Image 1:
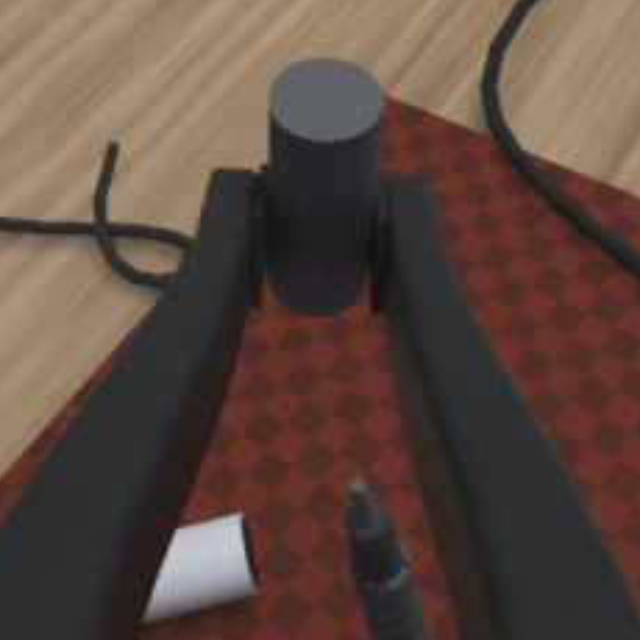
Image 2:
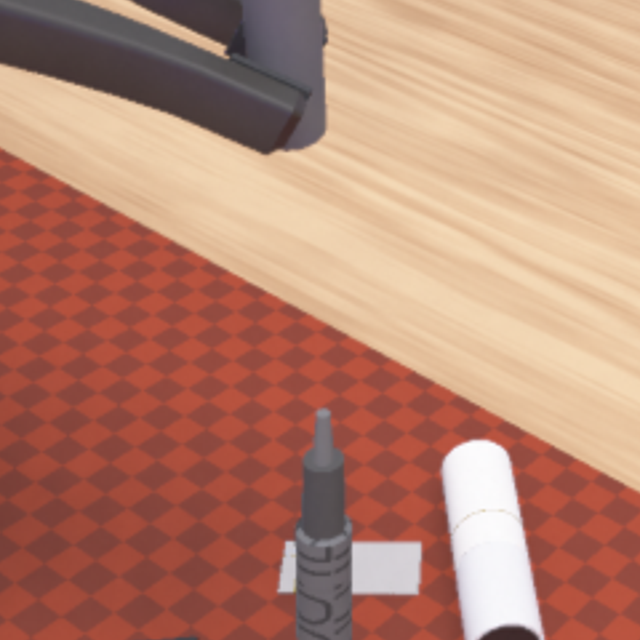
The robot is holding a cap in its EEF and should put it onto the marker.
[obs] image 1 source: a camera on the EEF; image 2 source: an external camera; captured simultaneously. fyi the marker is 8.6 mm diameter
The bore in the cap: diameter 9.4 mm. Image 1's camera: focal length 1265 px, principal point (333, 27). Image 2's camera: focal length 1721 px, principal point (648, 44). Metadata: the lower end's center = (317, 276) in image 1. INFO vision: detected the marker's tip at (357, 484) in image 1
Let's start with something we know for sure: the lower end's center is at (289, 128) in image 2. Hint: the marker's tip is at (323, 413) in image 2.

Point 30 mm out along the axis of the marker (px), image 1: (329, 385)
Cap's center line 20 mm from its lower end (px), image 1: (322, 171)
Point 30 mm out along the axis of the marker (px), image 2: (322, 280)
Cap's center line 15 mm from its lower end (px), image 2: (285, 58)
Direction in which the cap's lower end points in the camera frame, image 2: [-0.07, 0.79, 0.60]
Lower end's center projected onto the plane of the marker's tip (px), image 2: (294, 423)
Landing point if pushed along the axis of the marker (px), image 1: (379, 512)

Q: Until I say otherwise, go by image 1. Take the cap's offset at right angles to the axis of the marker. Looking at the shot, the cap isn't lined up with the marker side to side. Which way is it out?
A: Right

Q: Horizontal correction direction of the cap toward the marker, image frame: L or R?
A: L

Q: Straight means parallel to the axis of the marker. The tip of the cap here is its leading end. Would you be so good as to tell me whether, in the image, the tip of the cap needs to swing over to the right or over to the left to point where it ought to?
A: It needs to swing 10° over to the right.

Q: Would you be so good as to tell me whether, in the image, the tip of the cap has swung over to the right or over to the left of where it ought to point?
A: It has swung 10° over to the left.

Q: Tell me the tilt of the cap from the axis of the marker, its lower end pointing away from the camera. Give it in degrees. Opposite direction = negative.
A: 3

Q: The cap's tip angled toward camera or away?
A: away

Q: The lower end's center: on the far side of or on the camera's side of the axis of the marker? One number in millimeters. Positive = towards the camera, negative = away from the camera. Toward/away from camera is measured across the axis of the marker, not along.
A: 5.5

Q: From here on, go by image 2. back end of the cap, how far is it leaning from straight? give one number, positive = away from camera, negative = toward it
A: -10°

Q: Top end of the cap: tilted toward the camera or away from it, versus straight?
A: Toward
